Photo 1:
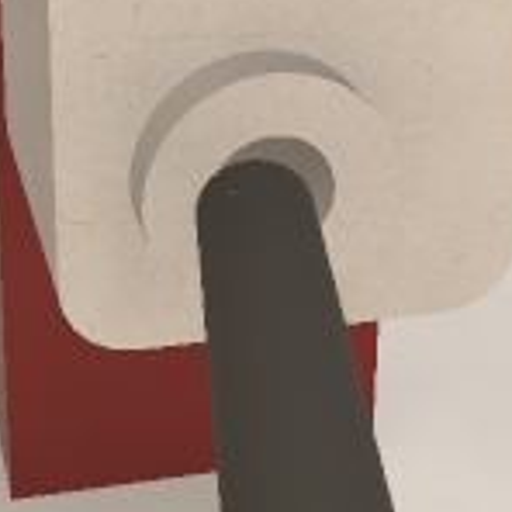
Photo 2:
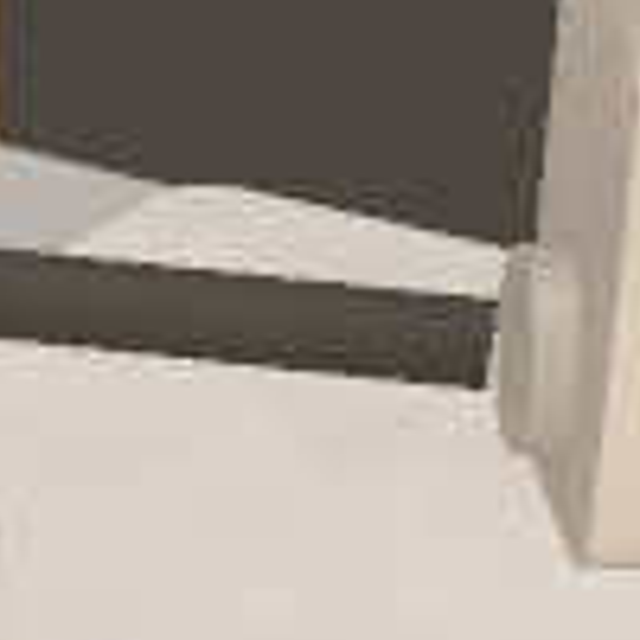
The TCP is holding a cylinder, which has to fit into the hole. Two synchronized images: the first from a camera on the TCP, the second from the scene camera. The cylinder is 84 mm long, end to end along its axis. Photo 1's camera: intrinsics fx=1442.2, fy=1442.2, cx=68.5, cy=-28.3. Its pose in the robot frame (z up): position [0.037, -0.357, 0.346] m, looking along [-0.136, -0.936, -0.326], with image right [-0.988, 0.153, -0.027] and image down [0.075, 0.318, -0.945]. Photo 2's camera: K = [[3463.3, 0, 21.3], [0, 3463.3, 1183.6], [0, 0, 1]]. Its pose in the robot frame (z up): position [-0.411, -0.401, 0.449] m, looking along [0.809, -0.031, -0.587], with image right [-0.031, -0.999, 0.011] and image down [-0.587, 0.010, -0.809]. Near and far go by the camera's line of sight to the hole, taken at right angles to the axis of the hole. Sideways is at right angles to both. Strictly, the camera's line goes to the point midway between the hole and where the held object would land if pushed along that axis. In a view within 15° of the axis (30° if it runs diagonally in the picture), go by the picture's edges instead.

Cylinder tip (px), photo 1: (255, 214)
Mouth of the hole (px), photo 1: (272, 195)
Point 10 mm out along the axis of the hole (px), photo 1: (305, 247)
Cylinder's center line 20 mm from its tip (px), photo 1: (274, 326)
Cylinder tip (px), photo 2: (492, 345)
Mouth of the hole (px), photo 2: (513, 348)
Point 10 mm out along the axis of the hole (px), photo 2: (434, 349)
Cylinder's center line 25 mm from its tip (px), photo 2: (294, 324)
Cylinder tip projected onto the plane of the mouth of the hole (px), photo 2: (510, 345)
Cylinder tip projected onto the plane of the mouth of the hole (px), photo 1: (248, 202)
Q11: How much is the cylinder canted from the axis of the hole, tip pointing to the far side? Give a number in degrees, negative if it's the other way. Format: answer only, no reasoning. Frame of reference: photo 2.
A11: -11
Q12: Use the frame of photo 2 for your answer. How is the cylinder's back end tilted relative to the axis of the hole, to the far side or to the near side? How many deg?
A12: 11 degrees to the far side
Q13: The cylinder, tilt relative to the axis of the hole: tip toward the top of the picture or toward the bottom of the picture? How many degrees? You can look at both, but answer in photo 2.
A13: 6 degrees down
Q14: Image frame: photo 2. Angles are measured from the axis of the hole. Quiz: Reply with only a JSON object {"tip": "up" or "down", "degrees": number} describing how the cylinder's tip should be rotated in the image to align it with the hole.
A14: {"tip": "up", "degrees": 6}
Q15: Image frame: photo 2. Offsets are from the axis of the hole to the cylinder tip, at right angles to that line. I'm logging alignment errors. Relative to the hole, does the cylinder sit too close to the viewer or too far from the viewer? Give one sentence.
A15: It sits too far from the viewer.
